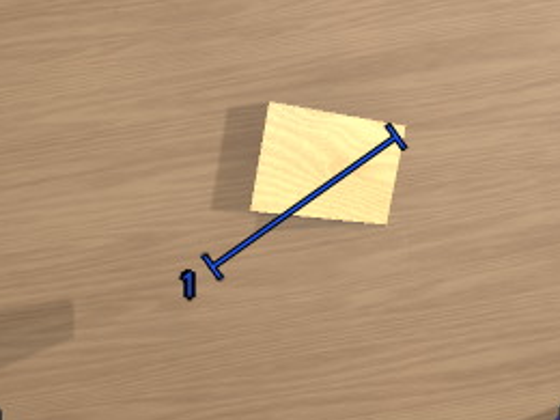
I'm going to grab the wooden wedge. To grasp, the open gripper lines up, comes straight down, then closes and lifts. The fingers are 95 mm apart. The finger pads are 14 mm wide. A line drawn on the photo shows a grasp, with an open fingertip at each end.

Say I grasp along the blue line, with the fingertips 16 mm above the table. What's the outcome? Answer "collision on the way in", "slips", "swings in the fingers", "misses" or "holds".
slips
